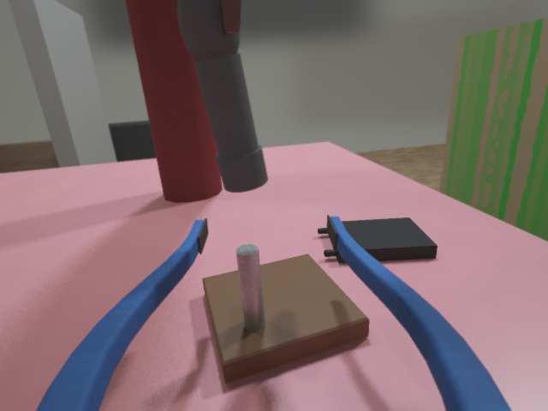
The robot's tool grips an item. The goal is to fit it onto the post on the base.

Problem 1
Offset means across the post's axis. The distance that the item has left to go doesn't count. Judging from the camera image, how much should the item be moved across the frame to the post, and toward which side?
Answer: 2 mm toward the left
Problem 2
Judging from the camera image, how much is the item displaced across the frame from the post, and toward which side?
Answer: 2 mm toward the right
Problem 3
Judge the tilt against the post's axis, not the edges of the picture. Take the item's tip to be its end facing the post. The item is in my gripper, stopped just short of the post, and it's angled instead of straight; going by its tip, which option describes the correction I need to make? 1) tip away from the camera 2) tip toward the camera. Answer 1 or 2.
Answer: 2
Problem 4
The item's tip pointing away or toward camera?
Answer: away
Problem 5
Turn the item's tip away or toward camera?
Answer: toward
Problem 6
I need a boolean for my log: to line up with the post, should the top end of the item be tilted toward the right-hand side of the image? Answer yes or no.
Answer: yes
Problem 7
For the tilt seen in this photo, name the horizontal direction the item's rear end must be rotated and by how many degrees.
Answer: Right, 7°
